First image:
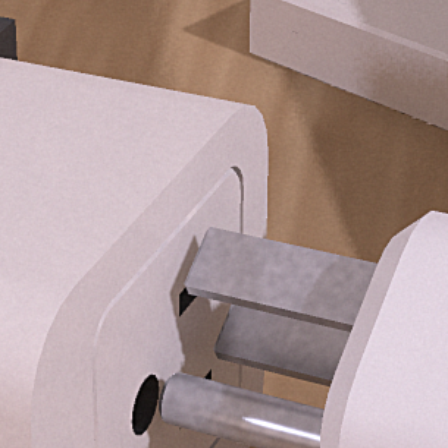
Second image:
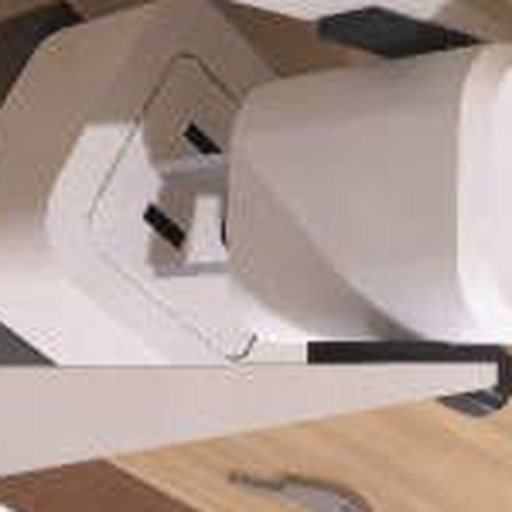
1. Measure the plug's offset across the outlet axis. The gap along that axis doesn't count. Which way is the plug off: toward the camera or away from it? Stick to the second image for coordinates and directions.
Toward the camera, 2.7 mm.

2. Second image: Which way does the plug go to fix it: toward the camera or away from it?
Away from the camera, 2.7 mm.

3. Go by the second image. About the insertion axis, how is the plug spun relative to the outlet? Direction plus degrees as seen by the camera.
CCW 30°

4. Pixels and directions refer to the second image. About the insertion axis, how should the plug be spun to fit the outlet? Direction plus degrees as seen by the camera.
CW 30°

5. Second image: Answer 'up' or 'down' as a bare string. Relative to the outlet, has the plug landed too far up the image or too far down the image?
down

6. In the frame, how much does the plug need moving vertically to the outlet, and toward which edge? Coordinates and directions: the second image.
2.1 mm, toward the top edge
